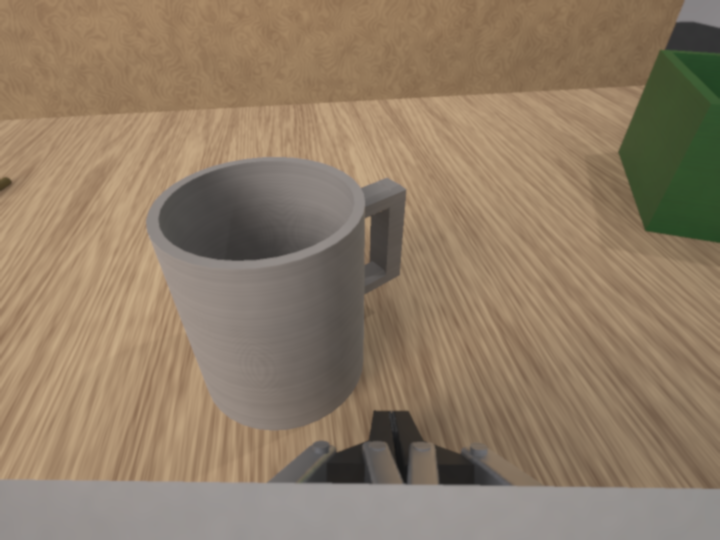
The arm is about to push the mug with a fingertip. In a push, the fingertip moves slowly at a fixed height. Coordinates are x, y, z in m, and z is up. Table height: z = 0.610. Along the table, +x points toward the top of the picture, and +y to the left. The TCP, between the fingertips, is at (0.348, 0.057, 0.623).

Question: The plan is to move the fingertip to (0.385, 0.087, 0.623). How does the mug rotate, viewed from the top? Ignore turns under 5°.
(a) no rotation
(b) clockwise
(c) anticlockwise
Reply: a

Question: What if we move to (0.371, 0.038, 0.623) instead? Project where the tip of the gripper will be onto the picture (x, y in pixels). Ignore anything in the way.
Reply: (434, 381)

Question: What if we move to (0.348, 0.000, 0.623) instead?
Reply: (555, 438)

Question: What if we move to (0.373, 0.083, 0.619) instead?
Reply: (320, 383)
